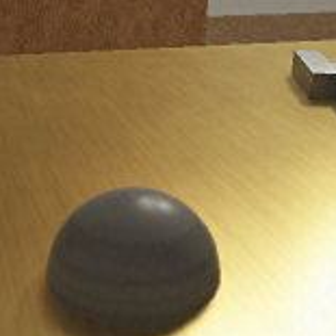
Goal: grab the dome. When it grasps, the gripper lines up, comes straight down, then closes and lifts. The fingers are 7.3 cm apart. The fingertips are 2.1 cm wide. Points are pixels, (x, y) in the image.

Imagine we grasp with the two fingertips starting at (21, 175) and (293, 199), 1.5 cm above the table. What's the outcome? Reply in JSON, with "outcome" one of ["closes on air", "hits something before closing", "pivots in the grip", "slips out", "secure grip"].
{"outcome": "slips out"}
